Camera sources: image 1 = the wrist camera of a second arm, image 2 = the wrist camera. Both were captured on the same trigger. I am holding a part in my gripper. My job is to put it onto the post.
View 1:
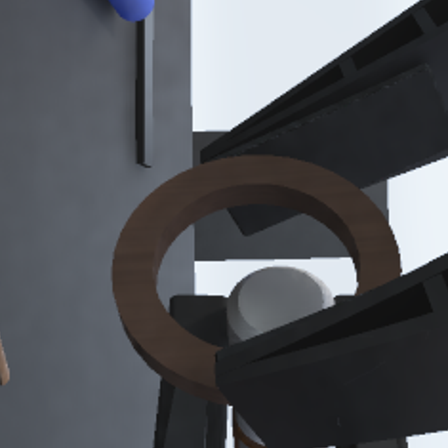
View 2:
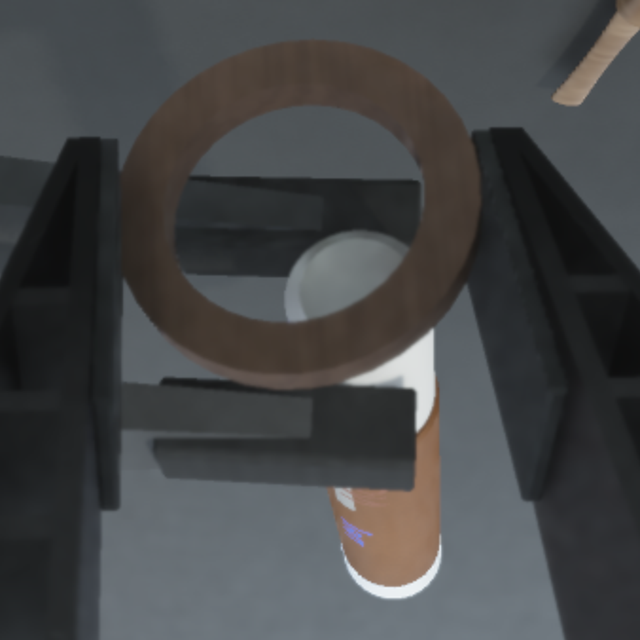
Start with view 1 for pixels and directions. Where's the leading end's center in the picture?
(256, 281)
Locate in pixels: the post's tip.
(280, 300)
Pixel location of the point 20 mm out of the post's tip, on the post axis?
(281, 218)
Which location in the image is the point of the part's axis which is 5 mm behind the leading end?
(256, 262)
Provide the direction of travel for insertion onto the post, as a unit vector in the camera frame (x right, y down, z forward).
[0.02, 0.78, 0.62]
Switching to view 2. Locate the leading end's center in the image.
(298, 217)
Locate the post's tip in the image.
(357, 291)
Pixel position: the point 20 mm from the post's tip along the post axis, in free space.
(347, 218)
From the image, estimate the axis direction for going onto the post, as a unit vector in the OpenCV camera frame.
[0.18, 0.43, 0.89]
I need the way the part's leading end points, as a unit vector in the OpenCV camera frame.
[0.26, 0.42, 0.87]
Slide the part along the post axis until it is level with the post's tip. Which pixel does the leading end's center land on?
(307, 263)
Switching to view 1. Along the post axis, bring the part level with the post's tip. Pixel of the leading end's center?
(258, 330)
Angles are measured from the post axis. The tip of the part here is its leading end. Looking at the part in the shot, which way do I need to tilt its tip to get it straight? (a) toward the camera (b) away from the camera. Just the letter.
a
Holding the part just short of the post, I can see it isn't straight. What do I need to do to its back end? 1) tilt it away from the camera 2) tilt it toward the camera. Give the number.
1
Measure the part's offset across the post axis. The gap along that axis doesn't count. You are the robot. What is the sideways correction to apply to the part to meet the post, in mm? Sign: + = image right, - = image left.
+4 mm
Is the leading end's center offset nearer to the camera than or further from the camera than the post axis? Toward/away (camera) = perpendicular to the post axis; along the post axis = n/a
Nearer
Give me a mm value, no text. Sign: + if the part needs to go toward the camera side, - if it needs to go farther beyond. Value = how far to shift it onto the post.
-6
